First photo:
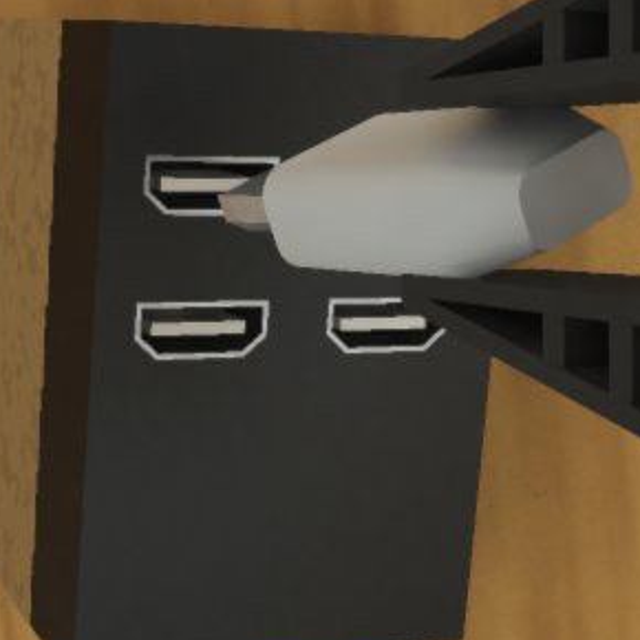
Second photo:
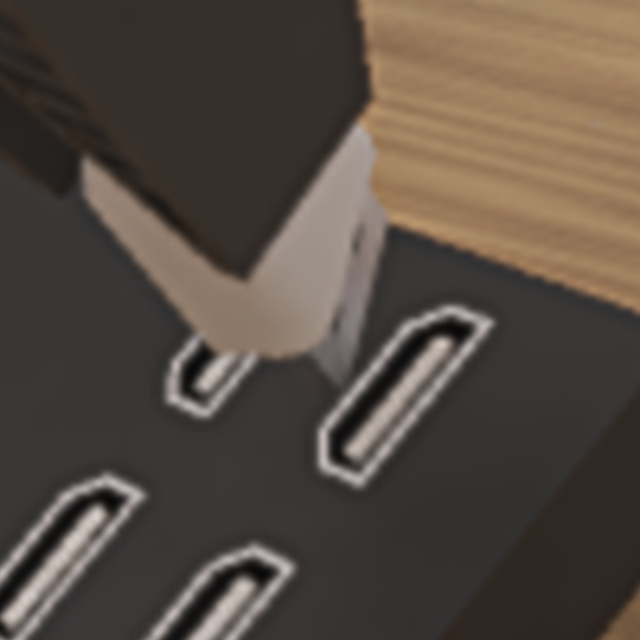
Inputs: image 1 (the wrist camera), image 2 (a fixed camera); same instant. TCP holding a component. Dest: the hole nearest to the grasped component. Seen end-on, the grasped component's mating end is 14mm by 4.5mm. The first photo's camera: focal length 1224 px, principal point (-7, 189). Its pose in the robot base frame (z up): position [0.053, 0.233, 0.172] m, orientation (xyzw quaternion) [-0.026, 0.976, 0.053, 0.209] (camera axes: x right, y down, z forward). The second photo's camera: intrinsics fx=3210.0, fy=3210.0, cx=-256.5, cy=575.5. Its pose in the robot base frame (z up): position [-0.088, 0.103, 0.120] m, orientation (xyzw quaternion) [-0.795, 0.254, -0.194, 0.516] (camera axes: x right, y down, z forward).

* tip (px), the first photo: (278, 189)
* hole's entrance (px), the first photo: (212, 185)
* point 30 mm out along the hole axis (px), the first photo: (376, 232)
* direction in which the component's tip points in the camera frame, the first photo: [-0.42, 0.00, 0.91]
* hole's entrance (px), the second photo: (395, 390)
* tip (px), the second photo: (337, 305)
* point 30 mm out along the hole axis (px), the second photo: (230, 118)
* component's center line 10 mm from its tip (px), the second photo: (284, 235)
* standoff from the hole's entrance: 11.7 mm
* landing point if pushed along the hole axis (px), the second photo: (398, 406)
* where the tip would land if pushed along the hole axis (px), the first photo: (222, 174)
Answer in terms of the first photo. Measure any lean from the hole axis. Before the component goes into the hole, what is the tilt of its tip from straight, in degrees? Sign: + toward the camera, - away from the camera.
+6°
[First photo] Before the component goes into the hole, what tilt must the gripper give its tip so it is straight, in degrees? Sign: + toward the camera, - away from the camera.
-6°
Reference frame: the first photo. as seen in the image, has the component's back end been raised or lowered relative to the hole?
it's been raised.
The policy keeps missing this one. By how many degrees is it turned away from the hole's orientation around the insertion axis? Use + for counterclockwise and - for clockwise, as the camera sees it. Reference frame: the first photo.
23°
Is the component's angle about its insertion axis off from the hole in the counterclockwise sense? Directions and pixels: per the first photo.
Yes.
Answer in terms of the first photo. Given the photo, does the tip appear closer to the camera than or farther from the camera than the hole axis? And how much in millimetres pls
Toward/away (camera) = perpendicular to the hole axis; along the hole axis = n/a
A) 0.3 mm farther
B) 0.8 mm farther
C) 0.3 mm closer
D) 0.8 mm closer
B
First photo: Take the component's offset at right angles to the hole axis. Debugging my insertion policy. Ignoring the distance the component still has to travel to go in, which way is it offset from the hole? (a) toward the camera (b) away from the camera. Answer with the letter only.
b
